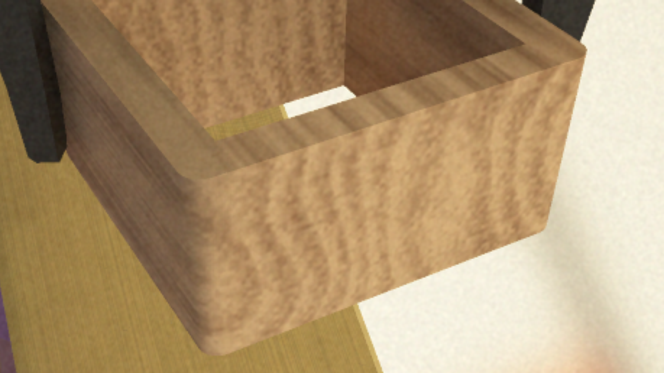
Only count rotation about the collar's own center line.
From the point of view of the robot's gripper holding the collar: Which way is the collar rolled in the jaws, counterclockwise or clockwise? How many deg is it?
27.8 degrees counterclockwise
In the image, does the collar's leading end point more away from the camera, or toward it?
away
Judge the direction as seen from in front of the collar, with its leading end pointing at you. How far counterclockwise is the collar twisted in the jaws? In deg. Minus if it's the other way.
-27.8
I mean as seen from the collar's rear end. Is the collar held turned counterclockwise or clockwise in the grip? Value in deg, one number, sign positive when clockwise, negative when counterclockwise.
-27.8
